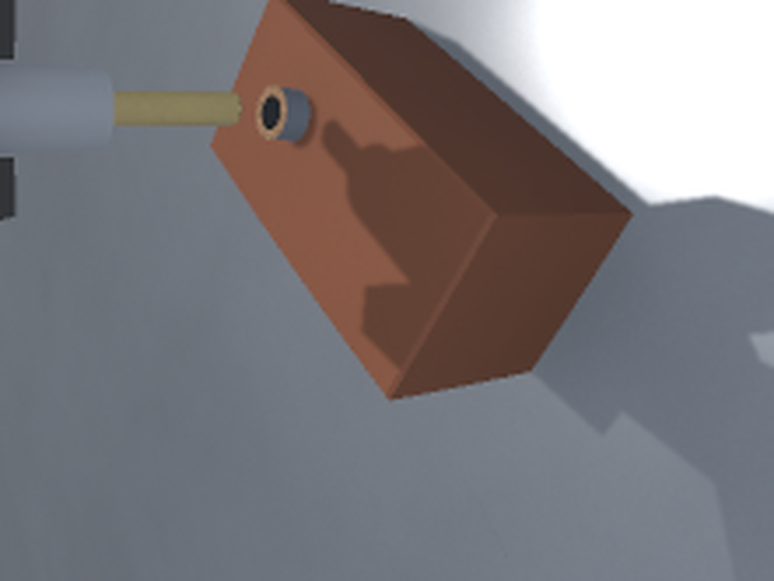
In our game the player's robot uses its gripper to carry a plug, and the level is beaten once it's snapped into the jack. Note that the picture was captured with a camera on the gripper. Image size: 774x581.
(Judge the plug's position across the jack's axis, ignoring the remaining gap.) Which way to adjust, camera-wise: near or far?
Far.
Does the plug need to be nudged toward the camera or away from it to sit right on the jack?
Away from it
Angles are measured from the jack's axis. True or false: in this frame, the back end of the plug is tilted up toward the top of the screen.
False
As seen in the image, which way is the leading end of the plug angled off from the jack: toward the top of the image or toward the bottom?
top
